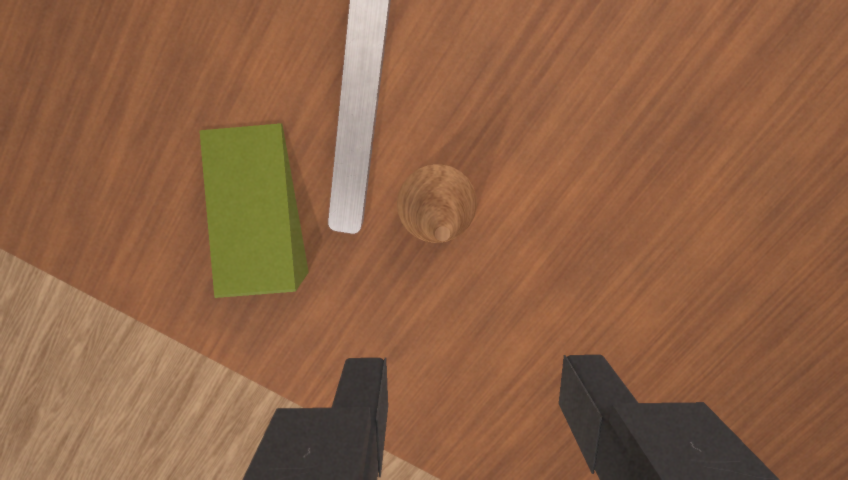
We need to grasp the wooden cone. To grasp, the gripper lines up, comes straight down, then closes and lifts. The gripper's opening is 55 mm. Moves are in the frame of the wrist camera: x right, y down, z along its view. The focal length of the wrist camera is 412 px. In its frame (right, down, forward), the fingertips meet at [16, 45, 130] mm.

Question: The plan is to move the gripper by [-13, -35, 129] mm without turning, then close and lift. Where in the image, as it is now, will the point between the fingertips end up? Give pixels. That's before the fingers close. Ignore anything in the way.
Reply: [429, 255]

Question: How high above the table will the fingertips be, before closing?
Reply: 59 mm

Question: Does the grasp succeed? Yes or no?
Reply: No
